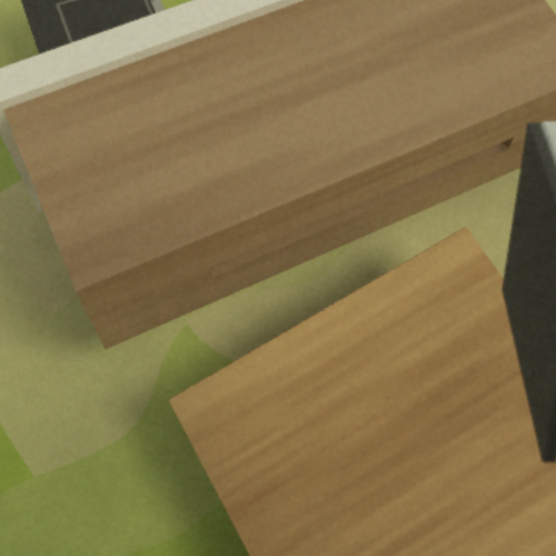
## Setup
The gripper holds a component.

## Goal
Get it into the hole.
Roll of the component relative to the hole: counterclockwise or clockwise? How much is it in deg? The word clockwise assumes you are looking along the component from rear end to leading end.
counterclockwise, 6 degrees
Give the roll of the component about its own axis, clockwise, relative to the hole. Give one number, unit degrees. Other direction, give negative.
-6
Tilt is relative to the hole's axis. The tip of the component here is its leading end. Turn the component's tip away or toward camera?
away
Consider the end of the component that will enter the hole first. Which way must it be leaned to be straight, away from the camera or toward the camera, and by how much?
Away from the camera, 2°
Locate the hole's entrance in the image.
(367, 204)
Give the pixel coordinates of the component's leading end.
(322, 313)
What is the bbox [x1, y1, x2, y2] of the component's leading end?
[168, 226, 465, 403]
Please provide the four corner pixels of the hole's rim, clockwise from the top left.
(210, 266), (513, 137), (508, 149), (212, 277)
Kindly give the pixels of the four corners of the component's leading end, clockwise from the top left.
(168, 399), (465, 226), (463, 233), (172, 403)
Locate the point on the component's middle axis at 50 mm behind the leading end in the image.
(464, 543)
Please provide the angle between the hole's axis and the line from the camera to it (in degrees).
68 degrees
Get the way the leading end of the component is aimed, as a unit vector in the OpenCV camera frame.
[-0.51, -0.78, 0.38]
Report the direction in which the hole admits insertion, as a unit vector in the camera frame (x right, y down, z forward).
[-0.44, -0.80, 0.42]
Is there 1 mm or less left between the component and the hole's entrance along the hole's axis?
no
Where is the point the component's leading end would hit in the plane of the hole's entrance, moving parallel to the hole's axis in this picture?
(290, 251)
